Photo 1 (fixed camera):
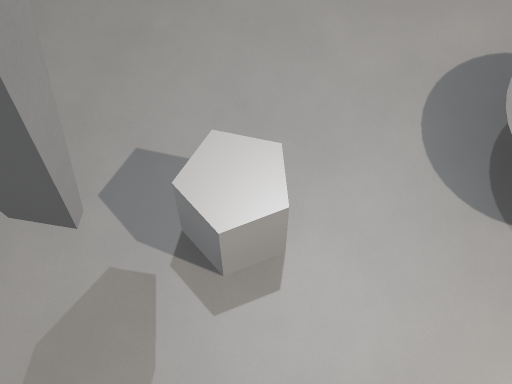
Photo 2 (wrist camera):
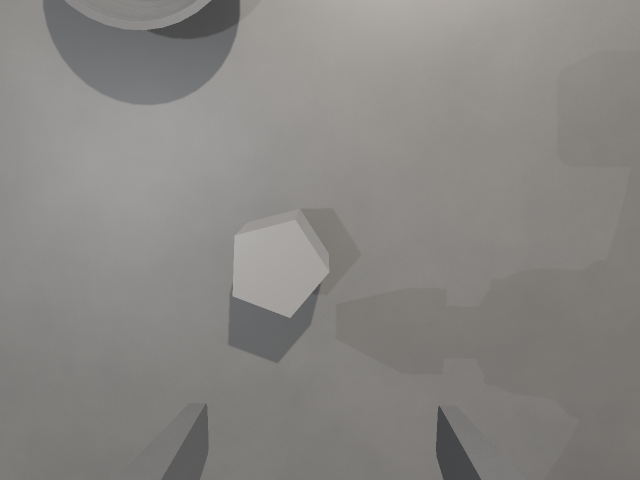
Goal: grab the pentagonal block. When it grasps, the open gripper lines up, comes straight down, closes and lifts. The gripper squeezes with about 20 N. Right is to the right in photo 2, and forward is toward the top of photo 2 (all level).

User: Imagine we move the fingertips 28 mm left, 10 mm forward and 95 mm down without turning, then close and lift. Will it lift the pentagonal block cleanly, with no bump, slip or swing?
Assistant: No.

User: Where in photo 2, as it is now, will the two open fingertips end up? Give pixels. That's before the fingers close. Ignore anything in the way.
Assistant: (191, 300) and (335, 301)

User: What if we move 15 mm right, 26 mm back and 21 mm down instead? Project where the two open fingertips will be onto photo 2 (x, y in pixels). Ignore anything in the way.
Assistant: (267, 463) and (464, 465)

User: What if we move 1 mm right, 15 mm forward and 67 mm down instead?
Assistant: (244, 309) and (407, 310)

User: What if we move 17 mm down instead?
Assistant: (219, 398) and (425, 400)
